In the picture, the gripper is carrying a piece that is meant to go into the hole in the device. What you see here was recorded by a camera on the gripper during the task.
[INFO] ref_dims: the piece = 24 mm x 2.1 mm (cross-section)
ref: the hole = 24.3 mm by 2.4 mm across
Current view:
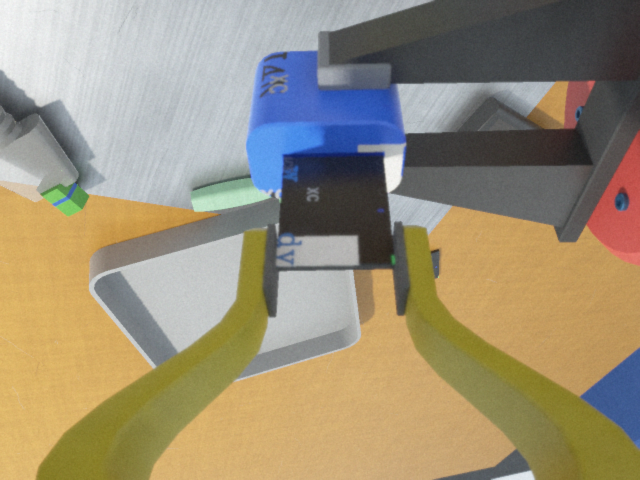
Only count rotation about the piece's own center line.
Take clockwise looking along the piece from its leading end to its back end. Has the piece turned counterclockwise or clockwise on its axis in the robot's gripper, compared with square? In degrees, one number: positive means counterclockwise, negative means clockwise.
0
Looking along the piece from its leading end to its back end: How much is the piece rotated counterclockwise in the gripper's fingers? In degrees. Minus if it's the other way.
0
